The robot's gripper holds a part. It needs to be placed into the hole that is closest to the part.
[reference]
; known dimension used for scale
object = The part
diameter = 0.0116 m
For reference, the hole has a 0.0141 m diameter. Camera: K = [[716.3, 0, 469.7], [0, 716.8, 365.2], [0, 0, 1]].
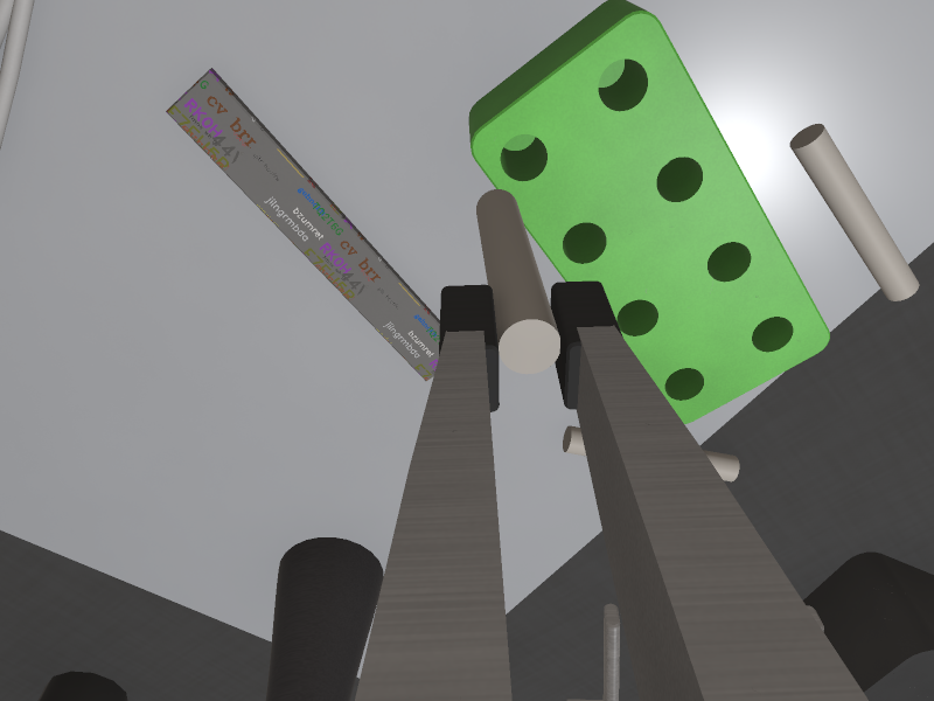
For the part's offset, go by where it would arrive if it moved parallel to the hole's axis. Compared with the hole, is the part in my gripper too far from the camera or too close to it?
It's too far from the camera.
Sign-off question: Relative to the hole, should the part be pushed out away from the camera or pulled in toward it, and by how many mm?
In toward the camera, 5.2 mm
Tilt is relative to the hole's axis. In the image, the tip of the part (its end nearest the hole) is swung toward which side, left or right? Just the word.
left
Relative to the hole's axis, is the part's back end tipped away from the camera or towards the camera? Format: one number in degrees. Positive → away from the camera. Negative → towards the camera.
-0.9
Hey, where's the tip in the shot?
(497, 209)
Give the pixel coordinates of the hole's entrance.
(524, 158)
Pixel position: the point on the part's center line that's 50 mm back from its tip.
(515, 286)
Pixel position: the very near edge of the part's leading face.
(492, 189)
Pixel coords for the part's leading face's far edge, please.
(501, 229)
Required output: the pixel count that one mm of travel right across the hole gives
3.4
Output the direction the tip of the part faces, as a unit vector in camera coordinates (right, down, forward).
[-0.05, -0.52, 0.86]
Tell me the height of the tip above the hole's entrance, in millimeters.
23.1 mm
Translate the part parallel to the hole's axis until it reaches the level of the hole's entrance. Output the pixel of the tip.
(493, 183)
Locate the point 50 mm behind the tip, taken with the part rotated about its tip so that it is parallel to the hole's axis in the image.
(508, 290)
